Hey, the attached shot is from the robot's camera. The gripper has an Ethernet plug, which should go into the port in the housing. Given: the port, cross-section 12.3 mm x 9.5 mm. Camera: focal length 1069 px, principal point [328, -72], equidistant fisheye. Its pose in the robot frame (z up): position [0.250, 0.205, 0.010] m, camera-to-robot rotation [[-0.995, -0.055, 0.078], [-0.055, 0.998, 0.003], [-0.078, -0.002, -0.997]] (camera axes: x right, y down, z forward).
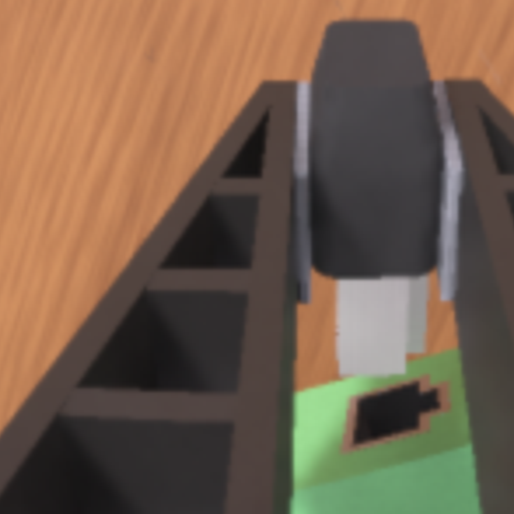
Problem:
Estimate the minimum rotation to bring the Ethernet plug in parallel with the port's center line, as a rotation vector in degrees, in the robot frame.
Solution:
[19, 7, 19]
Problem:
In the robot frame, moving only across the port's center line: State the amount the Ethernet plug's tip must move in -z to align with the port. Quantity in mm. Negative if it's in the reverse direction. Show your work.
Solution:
Move right ≈ -0.9 mm, along [-0.92, -0.37, -0.17]
Move away from the camera ≈ 1.2 mm, along [0.15, 0.06, -0.99]
z: -0.9 × -0.17 + 1.2 × -0.99 = -1.0 mm
Final answer: 1.0
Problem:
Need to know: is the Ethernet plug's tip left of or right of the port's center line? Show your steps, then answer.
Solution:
Tip at [369, 339], port at [387, 412]
Gap along the axis ≈ 9.3 mm
Pushed straight in, it lands at [396, 414]
Its miss has a component of 8.5 px right
Scale that way ≈ 9.37 px/mm
Offset = 8.5 / 9.37 = 0.9 mm
Final answer: Right
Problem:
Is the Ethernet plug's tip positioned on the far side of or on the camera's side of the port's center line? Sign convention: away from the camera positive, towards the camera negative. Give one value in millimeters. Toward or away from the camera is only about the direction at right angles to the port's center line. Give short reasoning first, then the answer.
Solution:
Tip at [369, 339], port at [387, 412]
Gap along the axis ≈ 9.3 mm
Pushed straight in, it lands at [396, 414]
Its miss has a component of 4.6 px towards the camera
Scale that way ≈ 3.72 px/mm
Offset = 4.6 / 3.72 = 1.2 mm
Final answer: -1.2
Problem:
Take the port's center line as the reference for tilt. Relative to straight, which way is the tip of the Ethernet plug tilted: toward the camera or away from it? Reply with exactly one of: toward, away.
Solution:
away
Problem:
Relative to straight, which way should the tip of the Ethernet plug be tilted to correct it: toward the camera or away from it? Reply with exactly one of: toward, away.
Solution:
toward
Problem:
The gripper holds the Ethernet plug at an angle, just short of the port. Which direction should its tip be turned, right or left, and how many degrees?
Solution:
Right, 15 degrees
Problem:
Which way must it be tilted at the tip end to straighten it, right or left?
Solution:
right
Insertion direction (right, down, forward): [0.32, 0.95, -0.03]
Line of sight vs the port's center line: 66°
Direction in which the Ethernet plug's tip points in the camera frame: [0.01, 0.94, 0.34]
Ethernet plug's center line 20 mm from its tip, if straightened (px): [308, 164]
